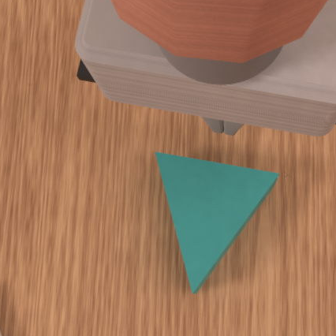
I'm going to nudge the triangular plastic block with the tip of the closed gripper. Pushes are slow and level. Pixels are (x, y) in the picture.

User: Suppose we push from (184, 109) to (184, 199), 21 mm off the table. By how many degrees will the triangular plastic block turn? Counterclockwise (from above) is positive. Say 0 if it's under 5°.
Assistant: 16
